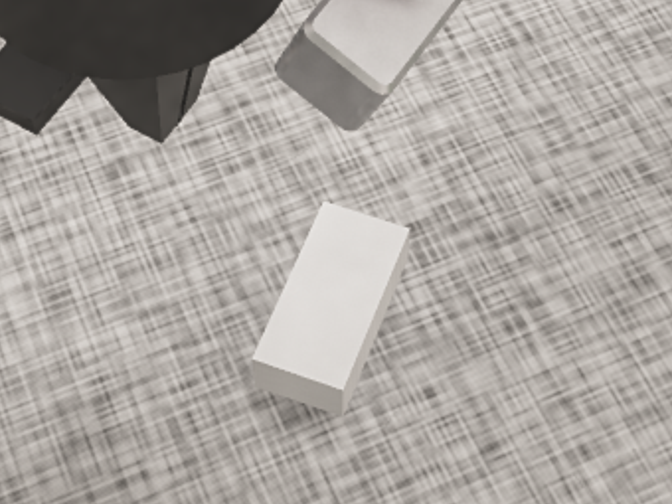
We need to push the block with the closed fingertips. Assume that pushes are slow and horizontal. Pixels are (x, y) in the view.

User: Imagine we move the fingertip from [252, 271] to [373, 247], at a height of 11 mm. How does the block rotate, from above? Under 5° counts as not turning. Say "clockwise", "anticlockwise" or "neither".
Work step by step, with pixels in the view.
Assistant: In the view, it goes mostly right.
The center of mass is at [333, 307].
The push's line passes above the center of mass.
Pushing right, above the center of mass, turns it clockwise.
Answer: clockwise
